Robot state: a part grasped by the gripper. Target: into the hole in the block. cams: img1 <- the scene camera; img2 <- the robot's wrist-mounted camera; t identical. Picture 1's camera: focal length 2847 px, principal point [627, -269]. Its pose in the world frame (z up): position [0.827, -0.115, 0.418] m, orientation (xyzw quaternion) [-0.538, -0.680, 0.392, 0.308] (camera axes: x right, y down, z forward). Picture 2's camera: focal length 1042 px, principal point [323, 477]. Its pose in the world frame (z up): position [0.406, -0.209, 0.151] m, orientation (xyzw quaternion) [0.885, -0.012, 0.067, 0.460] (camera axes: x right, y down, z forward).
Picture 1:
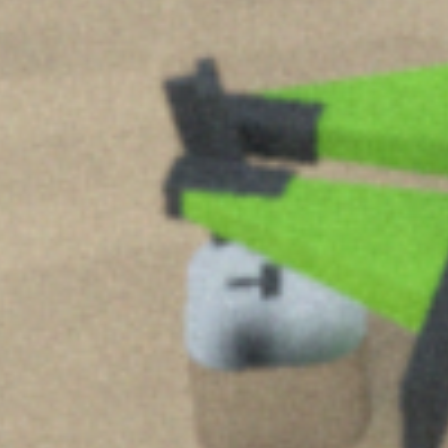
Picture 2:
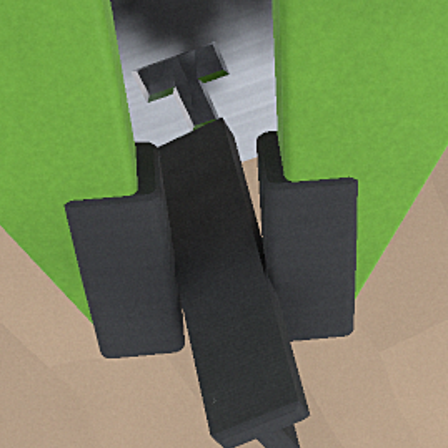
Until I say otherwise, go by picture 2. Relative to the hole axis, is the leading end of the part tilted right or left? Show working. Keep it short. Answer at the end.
Leading end at [201, 156]
30 mm back along its center line: [247, 338]
If it were straight, that would be at [218, 321]
The difference has a component of 27.5 px right
At about 8.56 px/mm, that's 27.5 / 8.56 = 3.2 mm
Its tail end leans asin(3.2 / 30) = 6° that way, so its leading end points left
Answer: Left
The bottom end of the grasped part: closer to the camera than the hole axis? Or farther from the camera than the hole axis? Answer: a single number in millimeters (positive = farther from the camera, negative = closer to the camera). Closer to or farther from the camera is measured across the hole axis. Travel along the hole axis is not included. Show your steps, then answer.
Picture 2: leading end at [201, 156], hole at [190, 93]
Picture 1: leading end at [239, 239], hole at [253, 280]
Let g be the gap along the axis, d the offset away from picture 2's camera, and s the offset to the right in picture 2
s ≈ 0.7 mm
In picture 2 it looks 7.9 mm out along the axis: 0.57 g + 0.82 d = 7.9
In picture 1 it looks -2.1 mm across the axis (right is positive): -0.93 d - 0.37 s = -2.1
Solving: g = 11.0 mm, d = 2.0 mm
Answer: 2.0
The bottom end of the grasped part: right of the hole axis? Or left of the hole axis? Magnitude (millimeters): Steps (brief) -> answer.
Leading end at [201, 156], hole at [190, 93]
Gap along the axis ≈ 11.1 mm
Pushed straight in, it lands at [196, 105]
Its miss has a component of 5.1 px right
Scale that way ≈ 7.33 px/mm
Offset = 5.1 / 7.33 = 0.7 mm
Answer: Right, 0.7 mm
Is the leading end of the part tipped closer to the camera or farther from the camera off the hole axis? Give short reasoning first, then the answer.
If it were straight, the part would be seen about 38° from end-on
It's seen about 45° from end-on
Its tail end leans 45 - 38 = 7° farther from the camera, so its leading end points closer to the camera
Answer: Closer
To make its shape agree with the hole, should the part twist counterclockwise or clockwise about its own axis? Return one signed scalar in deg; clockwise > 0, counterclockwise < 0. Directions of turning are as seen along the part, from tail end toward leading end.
5
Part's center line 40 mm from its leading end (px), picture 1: [193, 94]
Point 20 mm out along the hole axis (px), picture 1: [246, 204]
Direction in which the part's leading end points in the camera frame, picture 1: [0.15, 0.81, 0.56]
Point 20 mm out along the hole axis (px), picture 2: [199, 189]
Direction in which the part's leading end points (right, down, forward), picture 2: [-0.23, -0.86, 0.45]
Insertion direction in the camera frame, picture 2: [-0.13, -0.81, 0.57]
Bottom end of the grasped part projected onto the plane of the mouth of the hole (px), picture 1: [243, 281]
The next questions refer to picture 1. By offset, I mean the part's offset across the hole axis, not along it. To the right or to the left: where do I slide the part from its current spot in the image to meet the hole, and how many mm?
To the right, 2.1 mm
